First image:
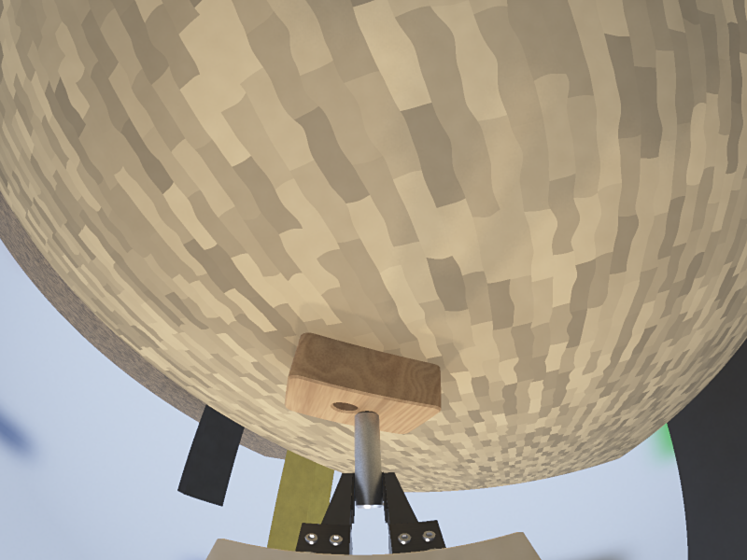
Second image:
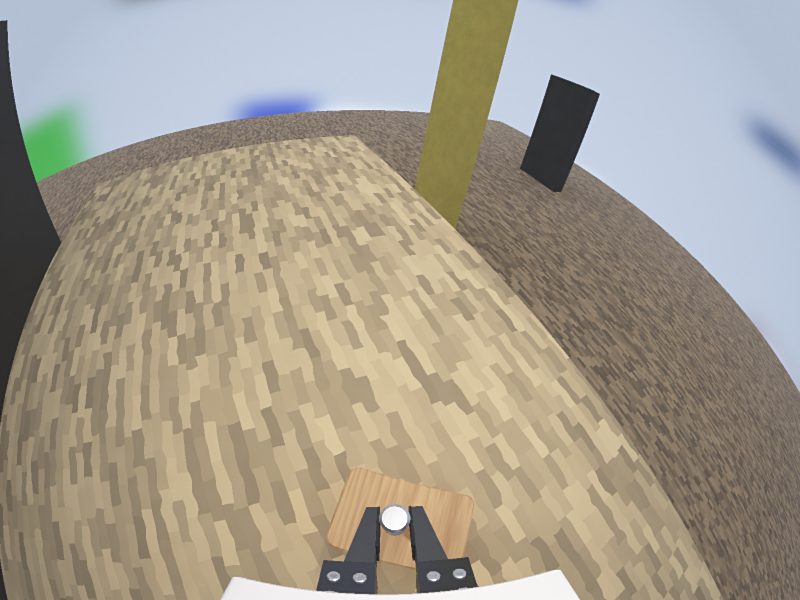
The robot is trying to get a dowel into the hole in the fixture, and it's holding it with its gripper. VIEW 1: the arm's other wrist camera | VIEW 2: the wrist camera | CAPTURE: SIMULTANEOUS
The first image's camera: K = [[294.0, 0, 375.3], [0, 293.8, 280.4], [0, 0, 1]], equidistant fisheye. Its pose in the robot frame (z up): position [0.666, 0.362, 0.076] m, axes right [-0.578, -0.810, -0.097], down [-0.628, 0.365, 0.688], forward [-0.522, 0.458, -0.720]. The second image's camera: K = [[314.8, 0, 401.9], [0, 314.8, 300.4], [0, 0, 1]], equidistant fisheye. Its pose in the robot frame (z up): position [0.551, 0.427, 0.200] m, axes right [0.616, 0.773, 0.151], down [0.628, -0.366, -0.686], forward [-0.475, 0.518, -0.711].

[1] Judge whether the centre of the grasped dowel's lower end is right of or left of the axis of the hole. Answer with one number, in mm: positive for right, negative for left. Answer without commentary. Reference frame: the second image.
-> -10.8

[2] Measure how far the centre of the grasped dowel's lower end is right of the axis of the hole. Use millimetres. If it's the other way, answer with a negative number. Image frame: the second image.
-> -10.8

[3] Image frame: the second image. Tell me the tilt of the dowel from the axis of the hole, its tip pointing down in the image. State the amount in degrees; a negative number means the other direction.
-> 0

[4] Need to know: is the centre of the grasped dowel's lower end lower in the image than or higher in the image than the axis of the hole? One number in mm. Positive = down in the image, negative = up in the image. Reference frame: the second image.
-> -2.6

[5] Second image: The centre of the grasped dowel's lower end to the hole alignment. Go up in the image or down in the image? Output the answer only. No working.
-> down

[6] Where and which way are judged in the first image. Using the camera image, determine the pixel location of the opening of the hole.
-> (345, 408)

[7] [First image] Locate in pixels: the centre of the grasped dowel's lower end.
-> (366, 414)

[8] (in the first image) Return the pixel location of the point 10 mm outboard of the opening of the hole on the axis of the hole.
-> (342, 427)

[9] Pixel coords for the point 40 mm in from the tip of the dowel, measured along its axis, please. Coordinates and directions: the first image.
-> (368, 493)

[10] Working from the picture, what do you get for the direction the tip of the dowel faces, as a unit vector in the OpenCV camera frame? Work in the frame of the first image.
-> [-0.03, -0.70, 0.71]

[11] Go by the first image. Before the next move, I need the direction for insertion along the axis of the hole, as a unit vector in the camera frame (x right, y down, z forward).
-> [0.10, -0.69, 0.72]

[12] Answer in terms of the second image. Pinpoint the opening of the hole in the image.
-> (415, 529)

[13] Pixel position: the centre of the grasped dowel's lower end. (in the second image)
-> (394, 525)

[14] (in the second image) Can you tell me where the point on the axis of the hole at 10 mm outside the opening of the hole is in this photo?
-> (418, 528)

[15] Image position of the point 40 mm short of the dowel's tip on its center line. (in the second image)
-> (394, 519)

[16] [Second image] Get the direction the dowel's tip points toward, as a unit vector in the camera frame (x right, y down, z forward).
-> [-0.02, 0.70, 0.72]

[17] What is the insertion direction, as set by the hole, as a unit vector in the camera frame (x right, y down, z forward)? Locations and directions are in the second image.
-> [-0.15, 0.69, 0.71]

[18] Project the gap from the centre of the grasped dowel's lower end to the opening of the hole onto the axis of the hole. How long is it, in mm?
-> 0.7 mm

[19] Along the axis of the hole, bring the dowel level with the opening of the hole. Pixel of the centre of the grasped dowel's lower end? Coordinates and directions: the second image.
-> (394, 525)

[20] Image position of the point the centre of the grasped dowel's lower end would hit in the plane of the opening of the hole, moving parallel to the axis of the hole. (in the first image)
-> (366, 412)

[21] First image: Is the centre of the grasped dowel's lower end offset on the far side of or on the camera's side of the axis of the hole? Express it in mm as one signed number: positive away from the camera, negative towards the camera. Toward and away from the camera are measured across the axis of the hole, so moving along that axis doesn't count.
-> 2.0

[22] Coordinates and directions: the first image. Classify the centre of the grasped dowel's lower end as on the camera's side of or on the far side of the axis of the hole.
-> far side
